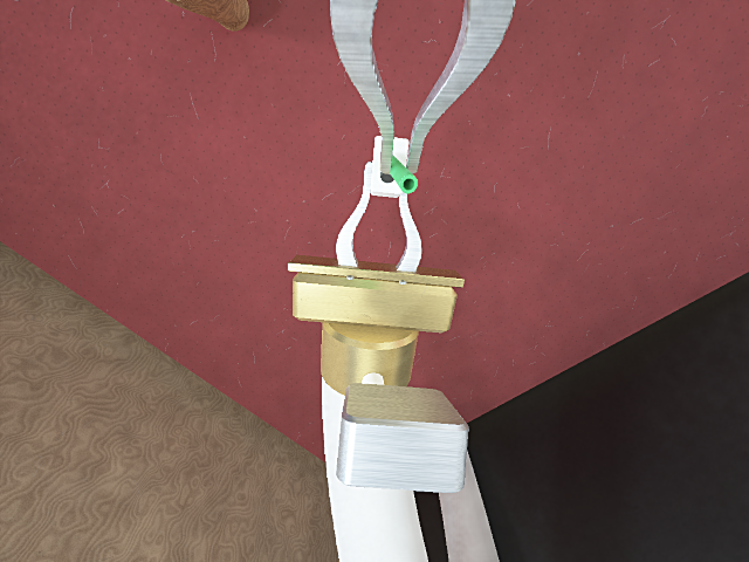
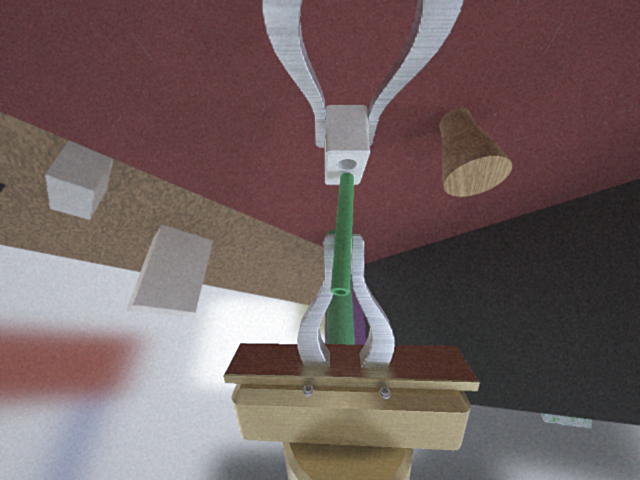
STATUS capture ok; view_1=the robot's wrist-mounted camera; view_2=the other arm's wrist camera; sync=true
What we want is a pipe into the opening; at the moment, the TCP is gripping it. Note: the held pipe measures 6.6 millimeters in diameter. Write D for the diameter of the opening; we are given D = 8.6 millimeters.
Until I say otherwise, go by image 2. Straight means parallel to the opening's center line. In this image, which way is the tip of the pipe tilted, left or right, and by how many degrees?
Right, 4 degrees
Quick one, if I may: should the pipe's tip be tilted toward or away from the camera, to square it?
Toward
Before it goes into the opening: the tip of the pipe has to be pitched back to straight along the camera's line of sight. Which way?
Toward the lens
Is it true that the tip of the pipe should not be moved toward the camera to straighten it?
No
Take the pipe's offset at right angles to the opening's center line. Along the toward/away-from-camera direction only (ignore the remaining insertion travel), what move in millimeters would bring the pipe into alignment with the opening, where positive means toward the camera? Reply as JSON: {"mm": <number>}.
{"mm": 7.6}
